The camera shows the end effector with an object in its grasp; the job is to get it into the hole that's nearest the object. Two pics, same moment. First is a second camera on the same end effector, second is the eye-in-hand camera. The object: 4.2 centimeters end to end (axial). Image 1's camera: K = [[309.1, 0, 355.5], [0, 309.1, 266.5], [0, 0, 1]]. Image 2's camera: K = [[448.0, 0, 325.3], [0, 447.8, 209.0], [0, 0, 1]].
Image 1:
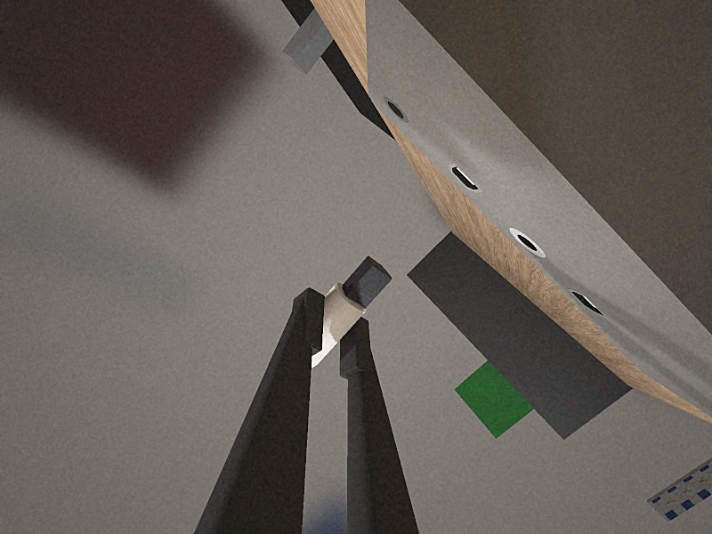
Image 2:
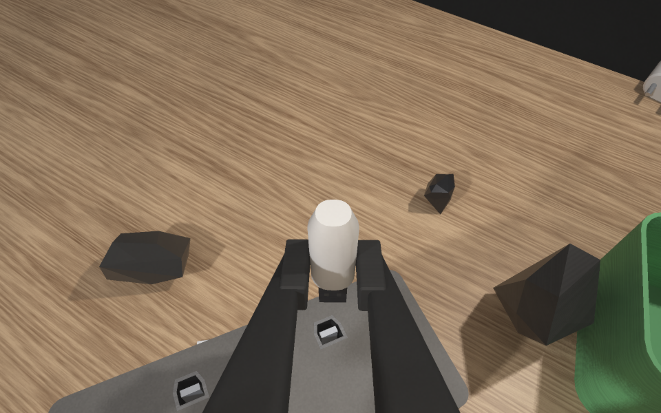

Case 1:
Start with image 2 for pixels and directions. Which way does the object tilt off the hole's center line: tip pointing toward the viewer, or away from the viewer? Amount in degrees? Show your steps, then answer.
Tip at [332, 291]
30 mm back along its center line: [333, 240]
If it were straight, that would be at [338, 238]
The difference has a component of 2.3 px toward the viewer
At about 3.46 px/mm, that's 2.3 / 3.46 = 0.7 mm
Its rear end leans asin(0.7 / 30) = 1° that way, so its tip points away from the viewer
=> Away, 1 degree
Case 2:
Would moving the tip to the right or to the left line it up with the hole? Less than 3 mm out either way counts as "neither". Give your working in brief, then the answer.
Tip at [332, 291], hole at [328, 331]
Gap along the axis ≈ 32.7 mm
Pushed straight in, it lands at [328, 330]
Its miss has a component of 0.2 px to the left
Scale that way ≈ 2.78 px/mm
Offset = 0.2 / 2.78 = 0.1 mm
=> neither
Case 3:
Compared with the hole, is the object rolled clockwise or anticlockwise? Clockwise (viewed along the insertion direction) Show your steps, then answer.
Across its tip, its midline runs from [319, 291] to [346, 291]
Matched to the hole, that would run from [320, 296] to [344, 286]
So it's rolled about 25° clockwise
=> Clockwise
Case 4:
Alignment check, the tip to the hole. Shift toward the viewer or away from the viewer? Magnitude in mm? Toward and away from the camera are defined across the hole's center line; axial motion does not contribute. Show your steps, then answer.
Image 2: tip at [332, 291], hole at [328, 331]
Image 1: tip at [378, 265], hole at [463, 178]
Let g be the gap along the axis, d the offset away from image 2's camera, and s the offset to the right in image 2
s ≈ -0.1 mm
In image 2 it looks 11.6 mm out along the axis: 0.35 g + 0.94 d = 11.6
In image 1 it looks 31.9 mm out along the axis: 0.97 g + 0.17 d - 0.14 s = 31.9
Solving: g = 32.9 mm, d = 0.1 mm
=> Toward, 0.1 mm
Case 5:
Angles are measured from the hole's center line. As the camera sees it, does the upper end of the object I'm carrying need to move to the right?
Yes
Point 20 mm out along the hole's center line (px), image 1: [410, 233]
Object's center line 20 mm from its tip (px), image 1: [335, 315]
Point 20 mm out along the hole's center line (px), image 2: [331, 308]
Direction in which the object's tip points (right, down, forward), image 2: [0.01, 0.57, 0.82]
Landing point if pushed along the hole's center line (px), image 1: [463, 178]
